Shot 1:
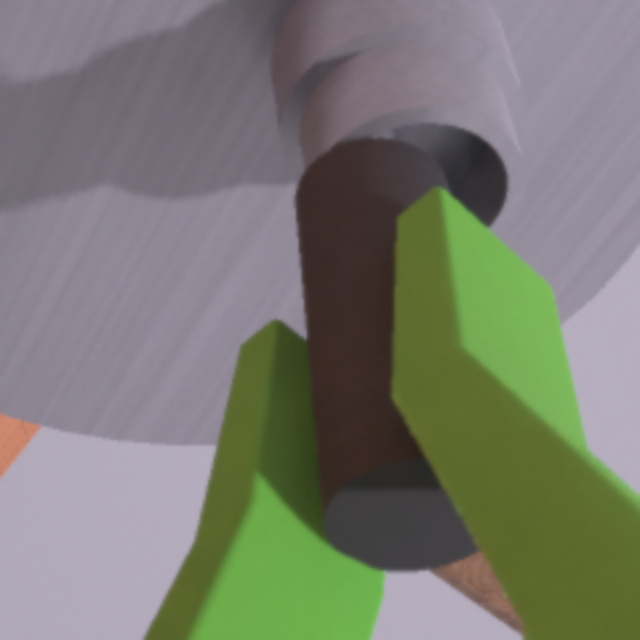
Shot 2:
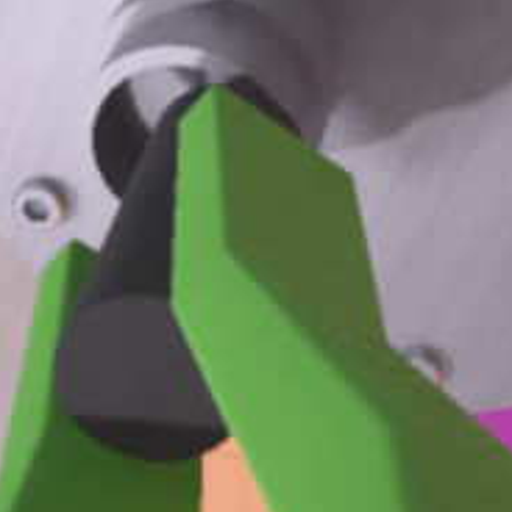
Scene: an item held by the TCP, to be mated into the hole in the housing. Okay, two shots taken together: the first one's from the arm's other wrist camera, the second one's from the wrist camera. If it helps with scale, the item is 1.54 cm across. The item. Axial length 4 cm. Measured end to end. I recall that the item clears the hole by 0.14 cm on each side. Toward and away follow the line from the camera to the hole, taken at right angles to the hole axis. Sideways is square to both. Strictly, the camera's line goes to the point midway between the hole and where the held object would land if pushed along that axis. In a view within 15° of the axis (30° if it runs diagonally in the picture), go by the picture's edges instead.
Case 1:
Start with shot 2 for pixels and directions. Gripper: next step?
Shift the item 4 mm left and 2 mm to the far side. Then slide it straight in.
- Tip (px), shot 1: [372, 198]
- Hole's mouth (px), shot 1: [419, 195]
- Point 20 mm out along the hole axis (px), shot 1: [451, 337]
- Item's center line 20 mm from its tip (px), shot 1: [392, 342]
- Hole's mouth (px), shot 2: [181, 150]
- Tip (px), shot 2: [228, 154]
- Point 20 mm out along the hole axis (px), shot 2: [134, 246]
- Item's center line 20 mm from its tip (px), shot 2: [195, 253]
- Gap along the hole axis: 0 mm
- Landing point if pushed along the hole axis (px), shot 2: [229, 153]
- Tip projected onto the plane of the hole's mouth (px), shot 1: [371, 196]

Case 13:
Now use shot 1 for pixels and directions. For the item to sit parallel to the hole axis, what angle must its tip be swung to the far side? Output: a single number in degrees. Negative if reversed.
-1

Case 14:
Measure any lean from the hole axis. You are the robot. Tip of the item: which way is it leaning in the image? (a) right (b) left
a

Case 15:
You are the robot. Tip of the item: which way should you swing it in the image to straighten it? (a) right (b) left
b
